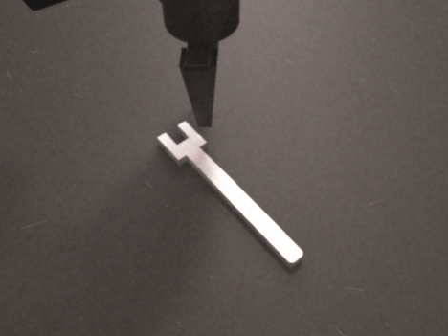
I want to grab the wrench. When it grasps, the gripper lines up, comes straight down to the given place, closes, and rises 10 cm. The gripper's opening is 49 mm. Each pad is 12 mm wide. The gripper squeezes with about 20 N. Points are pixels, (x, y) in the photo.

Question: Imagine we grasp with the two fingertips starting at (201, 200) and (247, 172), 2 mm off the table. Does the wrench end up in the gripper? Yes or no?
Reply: Yes
